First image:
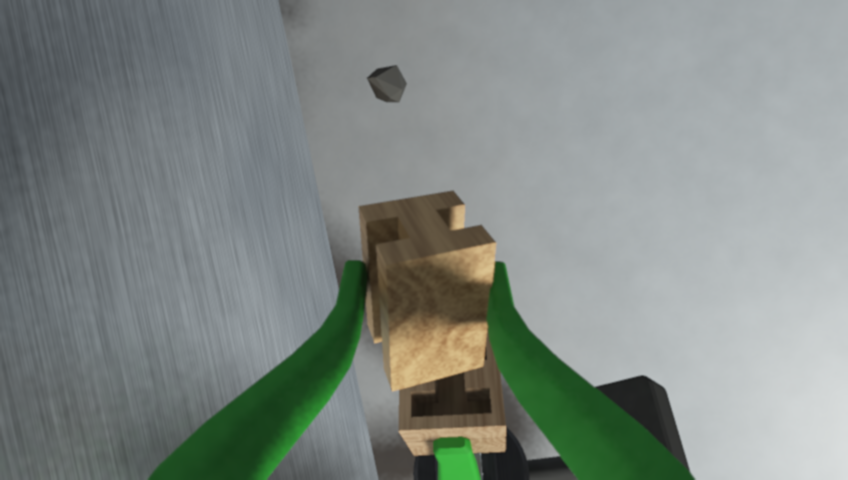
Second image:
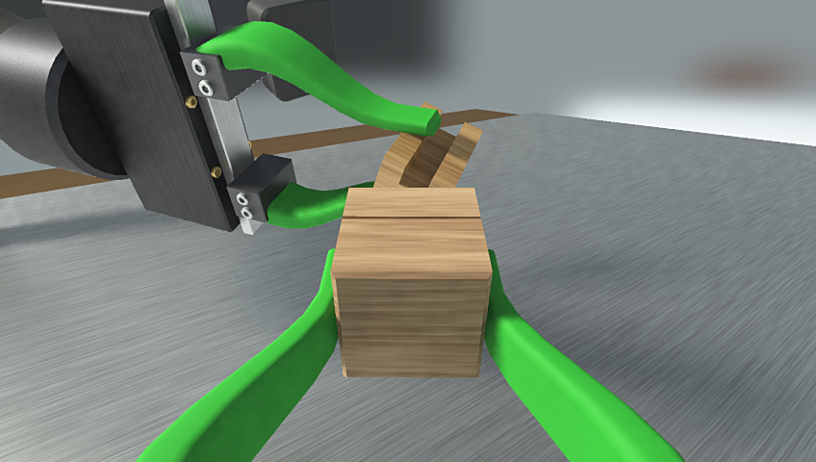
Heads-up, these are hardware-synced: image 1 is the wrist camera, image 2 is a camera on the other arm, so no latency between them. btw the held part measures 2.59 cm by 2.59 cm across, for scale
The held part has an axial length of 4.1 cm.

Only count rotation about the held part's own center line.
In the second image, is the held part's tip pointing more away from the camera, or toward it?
toward
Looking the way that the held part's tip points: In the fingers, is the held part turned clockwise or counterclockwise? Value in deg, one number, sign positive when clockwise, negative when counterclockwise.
-19.7
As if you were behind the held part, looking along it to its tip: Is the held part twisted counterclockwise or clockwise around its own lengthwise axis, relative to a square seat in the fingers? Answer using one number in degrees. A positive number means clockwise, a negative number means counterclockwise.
-19.7
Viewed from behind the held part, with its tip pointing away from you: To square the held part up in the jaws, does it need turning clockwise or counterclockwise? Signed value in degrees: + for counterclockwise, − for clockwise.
-19.7
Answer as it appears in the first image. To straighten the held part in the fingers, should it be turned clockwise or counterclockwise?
clockwise
